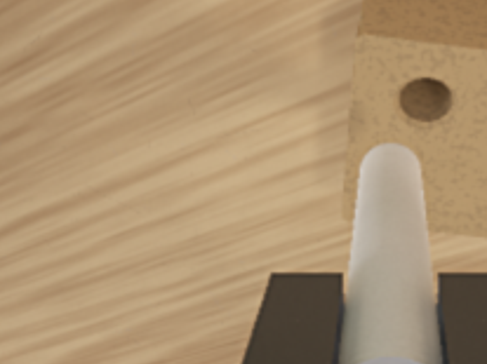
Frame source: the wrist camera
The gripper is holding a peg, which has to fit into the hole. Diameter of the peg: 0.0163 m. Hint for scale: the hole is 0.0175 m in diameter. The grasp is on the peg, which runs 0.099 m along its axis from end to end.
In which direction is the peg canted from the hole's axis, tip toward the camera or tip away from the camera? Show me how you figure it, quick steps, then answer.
Tip at (390, 172)
50 mm back along its center line: (390, 254)
If it were straight, that would be at (376, 322)
The difference has a component of 55.1 px toward the camera
At about 2.96 px/mm, that's 55.1 / 2.96 = 18.6 mm
Its back end leans asin(18.6 / 50) = 22° that way, so its tip points away from the camera
So: away

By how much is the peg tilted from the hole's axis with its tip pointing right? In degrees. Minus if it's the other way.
-3

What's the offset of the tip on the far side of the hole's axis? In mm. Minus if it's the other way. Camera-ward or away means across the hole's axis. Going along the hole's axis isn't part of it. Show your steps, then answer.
Tip at (390, 172), hole at (425, 103)
Gap along the axis ≈ 42.1 mm
Pushed straight in, it lands at (399, 82)
Its miss has a component of 18.9 px toward the camera
Scale that way ≈ 2.6 px/mm
Offset = 18.9 / 2.6 = 7.3 mm
So: -7.3
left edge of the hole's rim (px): (398, 101)
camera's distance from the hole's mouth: 23.3 cm
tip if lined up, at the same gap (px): (421, 193)
